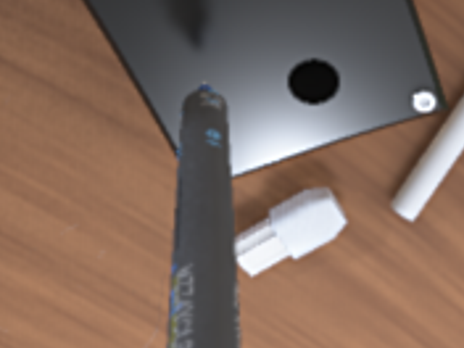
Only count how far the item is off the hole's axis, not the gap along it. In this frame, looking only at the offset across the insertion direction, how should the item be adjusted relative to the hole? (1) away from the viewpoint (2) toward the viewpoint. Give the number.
1
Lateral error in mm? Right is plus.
-23.5 mm
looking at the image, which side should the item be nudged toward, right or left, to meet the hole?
right
